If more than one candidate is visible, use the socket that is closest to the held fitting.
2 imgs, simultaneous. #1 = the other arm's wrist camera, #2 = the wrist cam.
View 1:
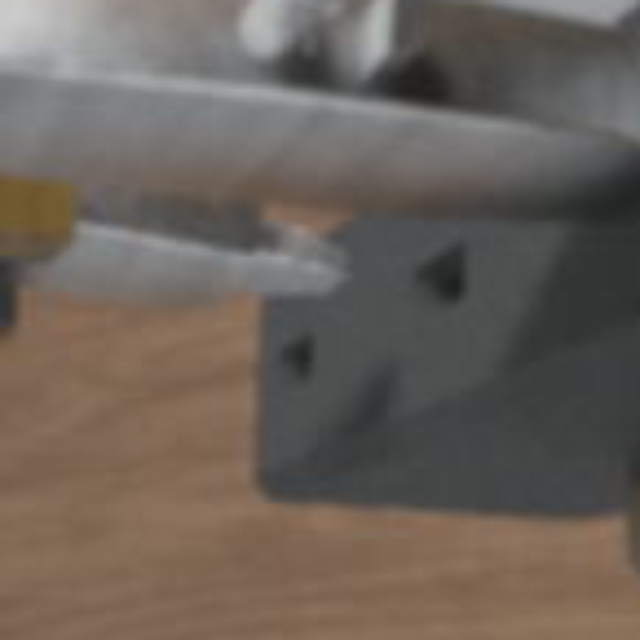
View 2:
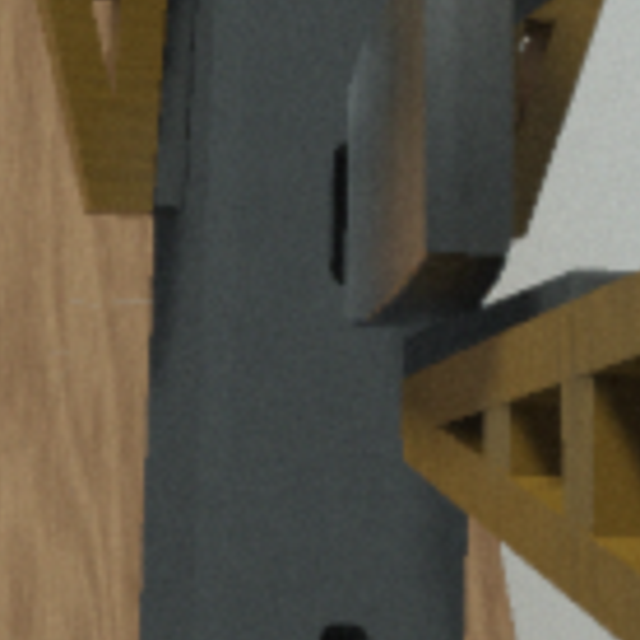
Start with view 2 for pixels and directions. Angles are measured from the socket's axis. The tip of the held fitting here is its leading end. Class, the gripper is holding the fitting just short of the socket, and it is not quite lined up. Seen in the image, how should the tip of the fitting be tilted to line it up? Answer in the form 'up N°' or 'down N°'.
down 3°
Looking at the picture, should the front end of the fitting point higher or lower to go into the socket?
lower
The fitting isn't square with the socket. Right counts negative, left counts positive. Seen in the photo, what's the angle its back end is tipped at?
7°
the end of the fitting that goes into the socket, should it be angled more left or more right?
left
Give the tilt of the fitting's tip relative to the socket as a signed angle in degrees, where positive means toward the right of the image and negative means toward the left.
+7°
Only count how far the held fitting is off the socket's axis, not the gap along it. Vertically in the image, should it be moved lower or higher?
Higher
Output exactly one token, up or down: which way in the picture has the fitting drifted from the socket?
down
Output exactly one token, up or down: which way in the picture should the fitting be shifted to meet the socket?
up
